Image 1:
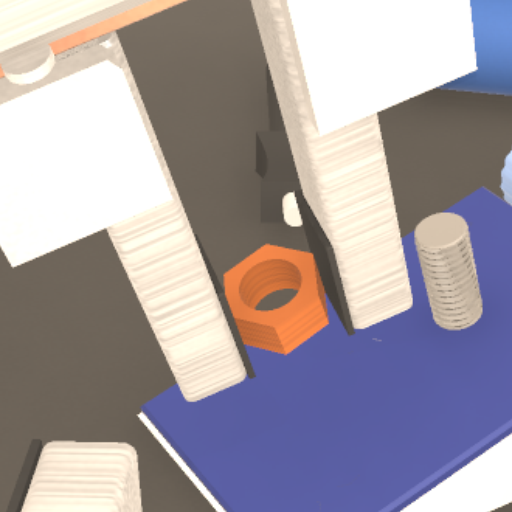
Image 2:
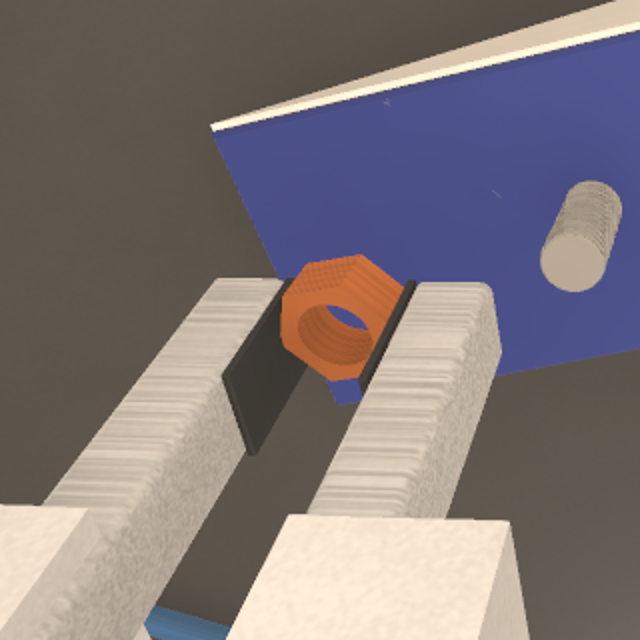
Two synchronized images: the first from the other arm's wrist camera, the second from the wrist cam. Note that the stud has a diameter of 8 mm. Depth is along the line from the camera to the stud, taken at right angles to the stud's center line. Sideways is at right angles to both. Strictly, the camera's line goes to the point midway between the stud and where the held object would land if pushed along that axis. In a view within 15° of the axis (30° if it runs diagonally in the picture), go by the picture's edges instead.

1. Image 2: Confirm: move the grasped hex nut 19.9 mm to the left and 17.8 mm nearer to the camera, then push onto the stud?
Not yet. That move goes the wrong way. Tilt the grasped hex nut's tail end 9 deg nearer to the camera, pivoting on its leading end. Move the grasped hex nut 19.9 mm to the right and 17.8 mm nearer to the camera. Then push it straight on.
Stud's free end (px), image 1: (440, 229)
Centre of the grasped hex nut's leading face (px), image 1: (282, 313)
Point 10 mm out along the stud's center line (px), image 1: (428, 175)
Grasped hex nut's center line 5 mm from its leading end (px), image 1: (273, 292)
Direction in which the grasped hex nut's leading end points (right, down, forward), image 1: [0.26, 0.54, 0.80]
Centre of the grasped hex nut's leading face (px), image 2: (357, 300)
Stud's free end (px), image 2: (571, 264)
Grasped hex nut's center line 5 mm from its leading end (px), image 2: (341, 325)
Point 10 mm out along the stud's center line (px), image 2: (556, 304)
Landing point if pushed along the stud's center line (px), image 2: (361, 295)
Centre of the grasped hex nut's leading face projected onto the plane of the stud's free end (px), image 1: (284, 320)

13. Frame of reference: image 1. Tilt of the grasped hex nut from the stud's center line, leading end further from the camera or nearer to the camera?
Further

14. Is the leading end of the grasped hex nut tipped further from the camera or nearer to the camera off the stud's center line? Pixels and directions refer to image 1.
Further
